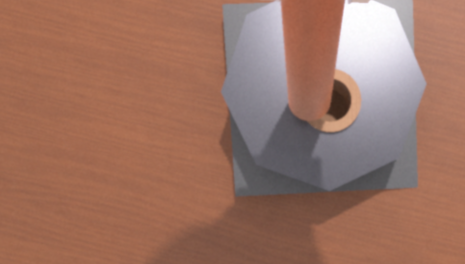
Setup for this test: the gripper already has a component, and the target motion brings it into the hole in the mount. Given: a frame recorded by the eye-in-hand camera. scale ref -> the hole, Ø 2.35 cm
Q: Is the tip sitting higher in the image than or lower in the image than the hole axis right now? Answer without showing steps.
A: Lower
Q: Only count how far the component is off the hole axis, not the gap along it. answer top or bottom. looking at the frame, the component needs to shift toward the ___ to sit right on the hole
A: top
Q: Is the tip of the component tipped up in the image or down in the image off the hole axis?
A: Down
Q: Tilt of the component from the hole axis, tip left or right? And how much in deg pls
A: 1 degree left
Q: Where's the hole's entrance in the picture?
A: x=330, y=100
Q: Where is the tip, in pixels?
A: x=309, y=100
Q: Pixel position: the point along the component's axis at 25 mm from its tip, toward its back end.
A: x=310, y=78
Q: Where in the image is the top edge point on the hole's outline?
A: x=330, y=78
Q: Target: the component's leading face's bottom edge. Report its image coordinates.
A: x=309, y=120
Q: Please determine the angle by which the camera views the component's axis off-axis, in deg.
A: 25
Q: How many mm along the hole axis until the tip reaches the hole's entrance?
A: Can't tell exactly from nearly end-on: about 0 to 15 mm. A look from the side would settle it.
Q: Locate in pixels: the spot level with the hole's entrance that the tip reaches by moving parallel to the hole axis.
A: x=309, y=102
